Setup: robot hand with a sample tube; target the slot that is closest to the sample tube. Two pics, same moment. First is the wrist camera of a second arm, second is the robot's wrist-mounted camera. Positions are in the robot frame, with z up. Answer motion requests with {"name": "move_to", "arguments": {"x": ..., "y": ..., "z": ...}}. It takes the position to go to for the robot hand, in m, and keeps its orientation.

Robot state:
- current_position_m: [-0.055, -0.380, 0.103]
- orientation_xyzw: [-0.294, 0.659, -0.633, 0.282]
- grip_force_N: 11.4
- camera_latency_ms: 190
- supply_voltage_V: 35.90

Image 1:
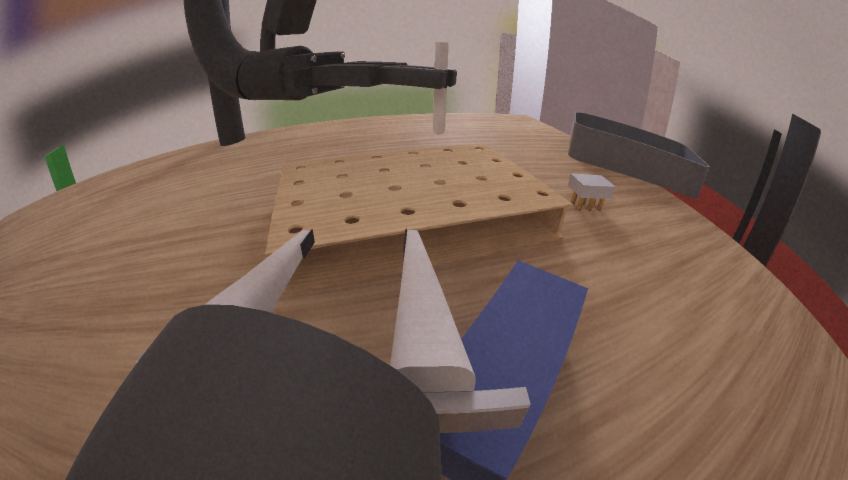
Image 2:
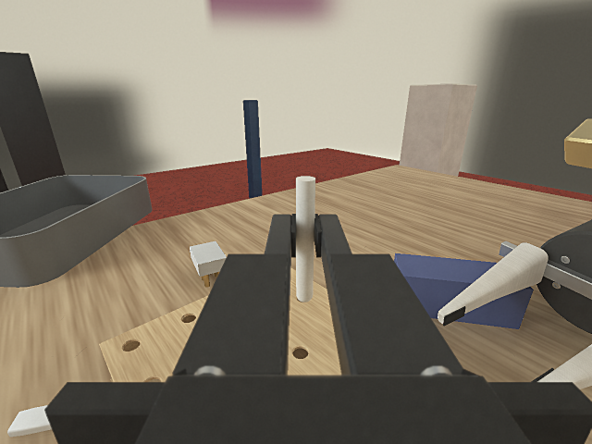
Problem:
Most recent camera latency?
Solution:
190 ms
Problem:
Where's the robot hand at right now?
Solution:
[-0.055, -0.380, 0.103]
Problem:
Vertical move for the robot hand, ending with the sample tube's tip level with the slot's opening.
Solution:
{"name": "move_to", "arguments": {"x": -0.055, "y": -0.380, "z": 0.067}}
